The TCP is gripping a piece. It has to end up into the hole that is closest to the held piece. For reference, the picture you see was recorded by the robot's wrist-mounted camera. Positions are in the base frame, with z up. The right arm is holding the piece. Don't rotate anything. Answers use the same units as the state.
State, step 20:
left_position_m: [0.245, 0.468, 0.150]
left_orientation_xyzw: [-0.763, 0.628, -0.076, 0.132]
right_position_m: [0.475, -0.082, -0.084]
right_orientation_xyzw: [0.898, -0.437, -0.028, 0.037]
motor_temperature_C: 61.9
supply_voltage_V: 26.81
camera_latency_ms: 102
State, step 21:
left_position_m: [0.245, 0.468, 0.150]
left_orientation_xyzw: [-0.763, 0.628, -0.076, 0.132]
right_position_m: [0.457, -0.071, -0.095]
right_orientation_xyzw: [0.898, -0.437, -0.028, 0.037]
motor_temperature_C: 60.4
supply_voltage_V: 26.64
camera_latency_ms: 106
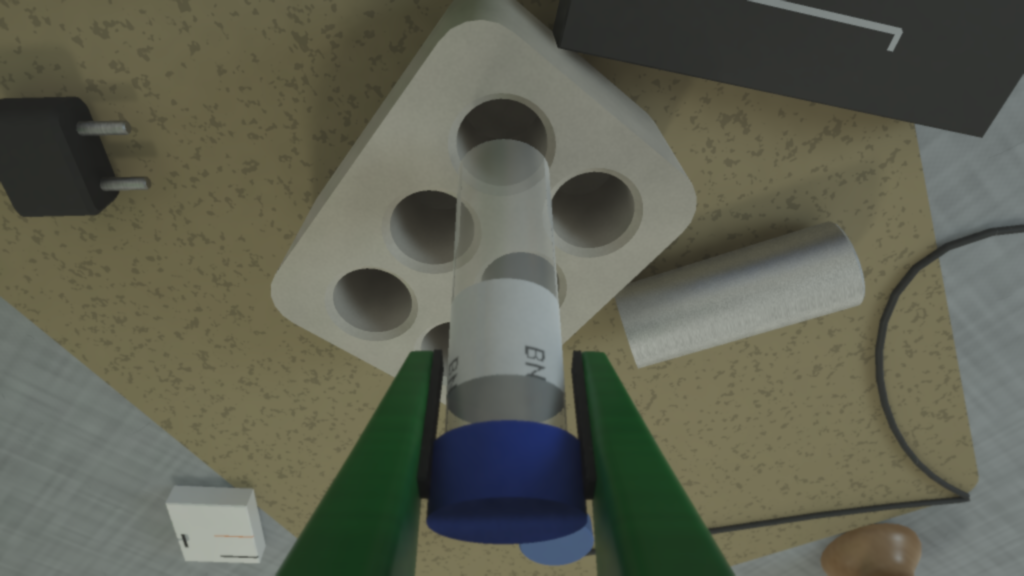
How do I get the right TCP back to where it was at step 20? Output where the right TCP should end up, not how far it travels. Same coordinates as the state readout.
[0.475, -0.082, -0.084]
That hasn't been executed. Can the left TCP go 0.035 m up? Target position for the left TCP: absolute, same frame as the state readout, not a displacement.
[0.245, 0.468, 0.185]
